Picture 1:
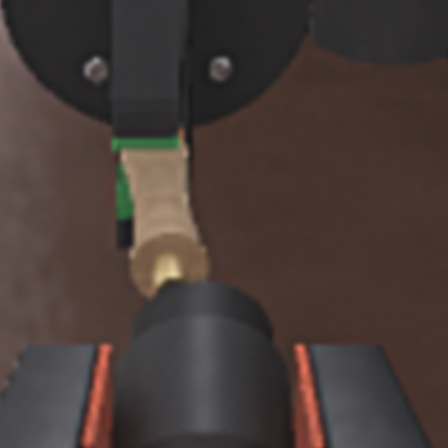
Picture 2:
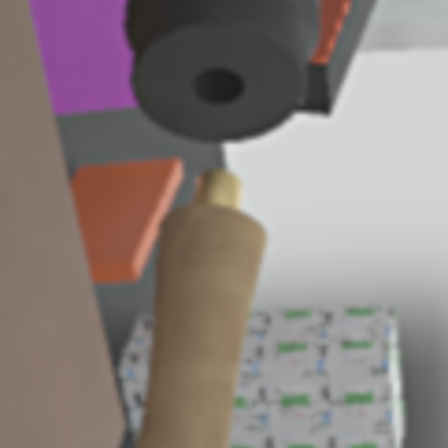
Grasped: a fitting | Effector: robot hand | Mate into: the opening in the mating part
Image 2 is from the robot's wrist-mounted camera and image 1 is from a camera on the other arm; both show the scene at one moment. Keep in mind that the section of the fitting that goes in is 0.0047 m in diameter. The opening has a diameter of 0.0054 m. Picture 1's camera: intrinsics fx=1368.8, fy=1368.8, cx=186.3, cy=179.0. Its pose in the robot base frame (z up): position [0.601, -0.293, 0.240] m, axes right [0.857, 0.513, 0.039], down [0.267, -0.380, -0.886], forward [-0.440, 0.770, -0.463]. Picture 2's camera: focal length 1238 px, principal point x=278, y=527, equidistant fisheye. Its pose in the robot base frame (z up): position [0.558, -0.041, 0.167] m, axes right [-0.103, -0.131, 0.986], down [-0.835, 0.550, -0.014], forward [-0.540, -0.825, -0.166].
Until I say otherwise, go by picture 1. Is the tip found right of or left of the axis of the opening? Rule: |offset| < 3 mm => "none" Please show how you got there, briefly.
Tip at x=173, y=291, opening at x=201, y=337
Gap along the axis ≈ 10.2 mm
Pushed straight in, it lands at x=172, y=338
Its miss has a component of 29.5 px left
Scale that way ≈ 7.84 px/mm
Offset = 29.5 / 7.84 = 3.8 mm
Answer: left
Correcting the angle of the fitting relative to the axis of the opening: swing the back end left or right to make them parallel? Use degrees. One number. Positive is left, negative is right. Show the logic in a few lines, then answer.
Tip at x=173, y=291
30 mm back along its center line: x=159, y=194
If it were straight, that would be at x=175, y=177
The difference has a component of 15.7 px left
At about 6.52 px/mm, that's 15.7 / 6.52 = 2.4 mm
Its back end leans asin(2.4 / 30) = 5° that way, so its tip points right
Answer: -5
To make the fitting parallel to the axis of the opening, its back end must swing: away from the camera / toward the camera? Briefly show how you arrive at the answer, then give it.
Tip at x=173, y=291
30 mm back along its center line: x=159, y=194
If it were straight, that would be at x=175, y=177
The difference has a component of 16.4 px away from the camera
At about 5.58 px/mm, that's 16.4 / 5.58 = 2.9 mm
Its back end leans asin(2.9 / 30) = 6° that way, so its tip points toward the camera
Answer: toward
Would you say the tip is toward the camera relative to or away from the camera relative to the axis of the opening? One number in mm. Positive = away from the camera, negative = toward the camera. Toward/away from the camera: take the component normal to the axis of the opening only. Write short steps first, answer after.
Picture 1: tip at x=173, y=291, opening at x=201, y=337
Picture 2: tip at x=220, y=182, opening at x=218, y=86
Let g be the gap along the axis, d the offset away from picture 1's camera, and s the offset to the right in picture 1
s ≈ -3.8 mm
In picture 1 it looks 6.2 mm out along the axis: 0.61 g - 0.79 d - 0.01 s = 6.2
In picture 2 it looks 9.7 mm out along the axis: 0.69 g + 0.14 d - 0.71 s = 9.7
Solving: g = 10.1 mm, d = 0.0 mm
Answer: 0.0
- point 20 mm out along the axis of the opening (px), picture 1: x=200, y=250
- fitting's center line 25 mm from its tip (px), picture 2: x=189, y=401
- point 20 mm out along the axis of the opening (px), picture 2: x=211, y=232
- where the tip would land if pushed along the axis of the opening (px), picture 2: x=223, y=111
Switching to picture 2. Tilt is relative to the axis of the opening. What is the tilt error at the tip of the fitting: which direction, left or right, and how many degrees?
Right, 5°
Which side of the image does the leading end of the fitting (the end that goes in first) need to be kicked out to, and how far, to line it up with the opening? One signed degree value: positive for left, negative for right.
5°
